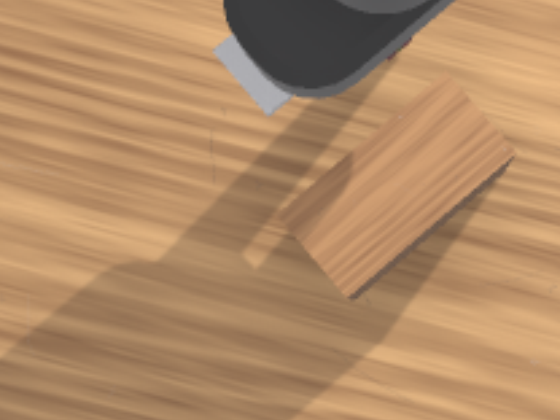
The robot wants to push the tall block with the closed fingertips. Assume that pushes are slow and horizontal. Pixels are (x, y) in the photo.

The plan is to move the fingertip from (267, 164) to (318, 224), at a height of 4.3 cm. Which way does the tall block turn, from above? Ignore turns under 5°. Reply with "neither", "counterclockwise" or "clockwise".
counterclockwise
